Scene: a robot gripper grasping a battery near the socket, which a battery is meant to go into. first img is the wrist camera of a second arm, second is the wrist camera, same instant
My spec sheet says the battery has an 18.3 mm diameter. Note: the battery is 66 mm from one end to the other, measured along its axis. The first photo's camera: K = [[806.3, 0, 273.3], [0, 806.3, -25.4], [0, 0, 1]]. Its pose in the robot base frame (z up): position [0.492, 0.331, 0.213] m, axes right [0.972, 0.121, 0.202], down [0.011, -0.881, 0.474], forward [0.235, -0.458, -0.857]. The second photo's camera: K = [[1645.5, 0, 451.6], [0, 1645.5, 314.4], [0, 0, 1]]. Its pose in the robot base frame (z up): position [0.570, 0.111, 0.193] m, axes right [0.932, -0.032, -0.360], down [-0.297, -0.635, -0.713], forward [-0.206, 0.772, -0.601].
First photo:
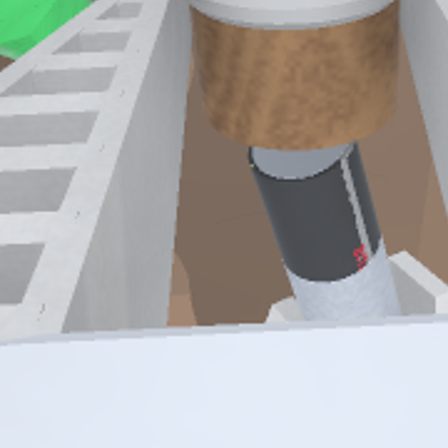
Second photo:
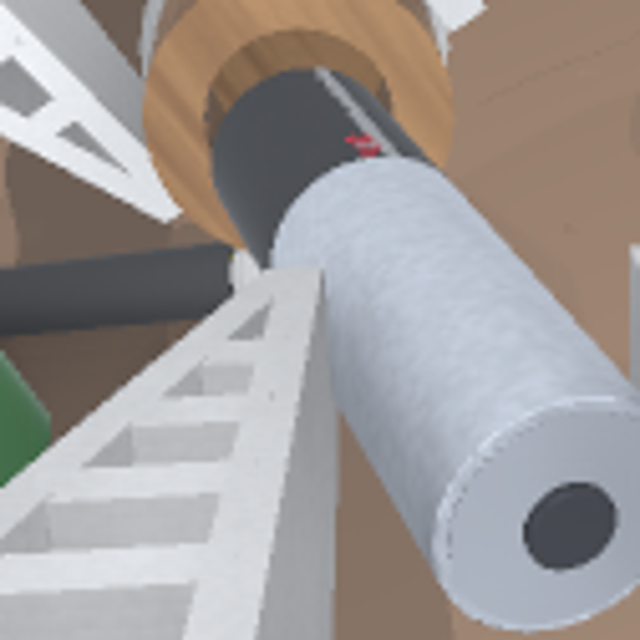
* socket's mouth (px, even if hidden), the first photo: [299, 97]
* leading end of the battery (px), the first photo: [300, 142]
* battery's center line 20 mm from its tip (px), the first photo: [326, 227]
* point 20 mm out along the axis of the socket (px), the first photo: [304, 201]
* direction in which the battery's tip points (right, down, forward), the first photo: [-0.24, -0.85, -0.46]
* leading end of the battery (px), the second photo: [301, 155]
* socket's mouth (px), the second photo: [299, 120]
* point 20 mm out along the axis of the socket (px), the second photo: [304, 198]
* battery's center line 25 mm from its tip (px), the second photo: [379, 263]
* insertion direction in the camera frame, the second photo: [-0.10, -0.46, 0.88]
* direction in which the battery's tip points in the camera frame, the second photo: [-0.34, -0.45, 0.83]
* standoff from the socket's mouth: 8.6 mm
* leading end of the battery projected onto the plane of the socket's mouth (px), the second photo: [300, 124]
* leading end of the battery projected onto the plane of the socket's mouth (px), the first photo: [298, 96]

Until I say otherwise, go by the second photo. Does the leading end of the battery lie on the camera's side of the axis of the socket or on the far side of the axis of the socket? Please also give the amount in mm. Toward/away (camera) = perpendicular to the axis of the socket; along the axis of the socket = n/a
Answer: 0.4 mm to the far side

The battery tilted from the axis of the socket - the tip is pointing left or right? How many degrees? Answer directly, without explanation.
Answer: 14 degrees left

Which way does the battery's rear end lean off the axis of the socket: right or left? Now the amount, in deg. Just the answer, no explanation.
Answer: 14 degrees right

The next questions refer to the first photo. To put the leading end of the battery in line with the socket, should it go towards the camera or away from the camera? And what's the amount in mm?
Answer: 0.3 mm towards
